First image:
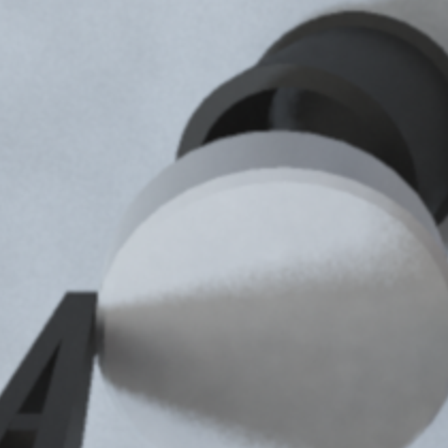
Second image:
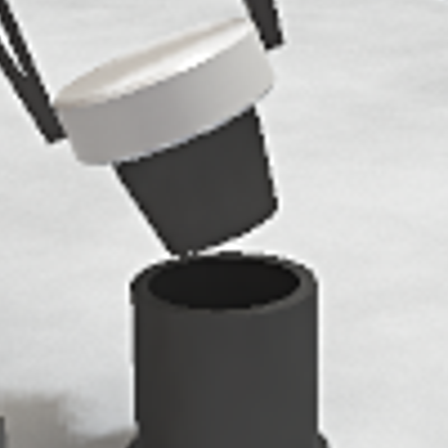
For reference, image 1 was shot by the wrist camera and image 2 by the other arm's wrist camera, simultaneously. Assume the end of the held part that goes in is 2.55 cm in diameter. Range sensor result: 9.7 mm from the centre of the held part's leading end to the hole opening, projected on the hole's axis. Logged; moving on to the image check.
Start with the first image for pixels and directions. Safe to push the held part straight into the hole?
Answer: Not yet. Tilt the held part's back end 19.8° left and 6.9° up in the image, pivoting on its leading end. Then push it straight in.
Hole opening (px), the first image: (292,189)
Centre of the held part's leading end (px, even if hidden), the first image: (268,211)
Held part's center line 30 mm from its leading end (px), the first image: (279,338)
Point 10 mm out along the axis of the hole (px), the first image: (267,211)
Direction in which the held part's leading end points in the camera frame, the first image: [0.02, -0.35, 0.94]
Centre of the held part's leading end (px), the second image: (222,228)
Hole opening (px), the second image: (223,282)
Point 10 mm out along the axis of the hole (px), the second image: (222,226)
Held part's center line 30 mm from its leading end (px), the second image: (153,64)
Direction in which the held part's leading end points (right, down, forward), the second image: [0.37, 0.90, 0.23]
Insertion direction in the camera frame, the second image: [0.01, 0.95, 0.30]
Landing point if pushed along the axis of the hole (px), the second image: (223,282)
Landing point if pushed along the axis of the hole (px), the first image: (292,190)
